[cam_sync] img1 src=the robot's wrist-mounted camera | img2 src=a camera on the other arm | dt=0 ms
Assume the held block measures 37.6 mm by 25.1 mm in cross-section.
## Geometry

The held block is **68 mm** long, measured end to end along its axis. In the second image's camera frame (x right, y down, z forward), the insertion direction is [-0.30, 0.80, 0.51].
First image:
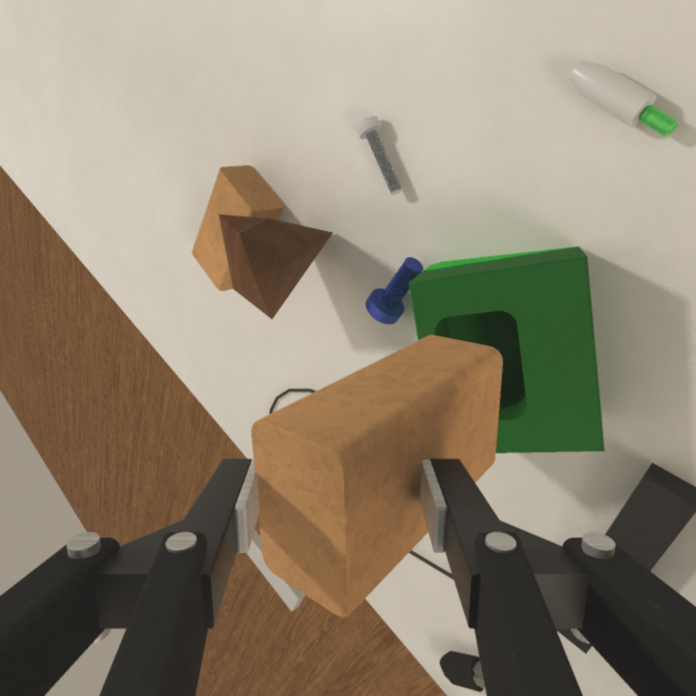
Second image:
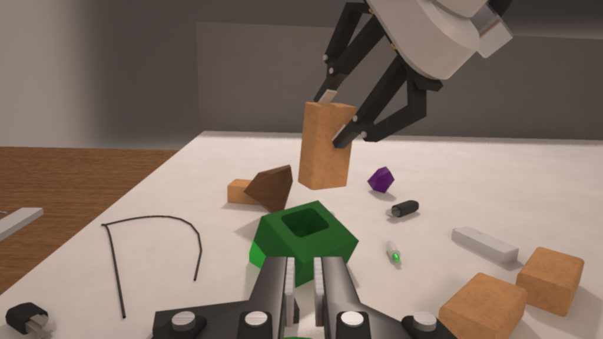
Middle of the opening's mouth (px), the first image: [480, 368]
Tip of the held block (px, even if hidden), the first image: [458, 400]
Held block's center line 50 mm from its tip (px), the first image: [354, 477]
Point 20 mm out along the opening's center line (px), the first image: [475, 387]
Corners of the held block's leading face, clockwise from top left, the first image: [424, 334], [502, 349], [493, 468], [421, 443]
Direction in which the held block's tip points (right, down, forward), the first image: [0.63, -0.26, 0.73]
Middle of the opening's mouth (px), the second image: [305, 221]
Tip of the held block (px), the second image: [322, 183]
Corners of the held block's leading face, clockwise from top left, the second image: [296, 181], [331, 177], [347, 186], [311, 190]
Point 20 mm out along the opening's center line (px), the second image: [312, 205]
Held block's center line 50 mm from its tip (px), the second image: [328, 126]
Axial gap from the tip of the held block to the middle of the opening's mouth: 4.2 cm
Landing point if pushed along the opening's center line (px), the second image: [307, 219]
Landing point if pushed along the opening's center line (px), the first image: [472, 358]

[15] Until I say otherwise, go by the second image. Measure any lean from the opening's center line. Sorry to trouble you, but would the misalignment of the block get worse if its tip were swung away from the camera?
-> No

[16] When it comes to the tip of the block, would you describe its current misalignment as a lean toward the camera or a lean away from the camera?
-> Toward

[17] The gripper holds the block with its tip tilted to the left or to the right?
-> The tip is tilted to the right.

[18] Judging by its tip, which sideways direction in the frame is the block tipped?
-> Right

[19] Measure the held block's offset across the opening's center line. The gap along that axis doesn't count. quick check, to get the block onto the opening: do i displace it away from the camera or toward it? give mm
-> toward the camera, 5 mm

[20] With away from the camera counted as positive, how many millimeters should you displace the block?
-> -5 mm

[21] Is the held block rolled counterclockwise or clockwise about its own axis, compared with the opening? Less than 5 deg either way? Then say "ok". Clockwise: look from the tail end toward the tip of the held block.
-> Clockwise

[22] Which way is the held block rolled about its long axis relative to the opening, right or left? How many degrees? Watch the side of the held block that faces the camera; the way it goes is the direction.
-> Left, 11 deg
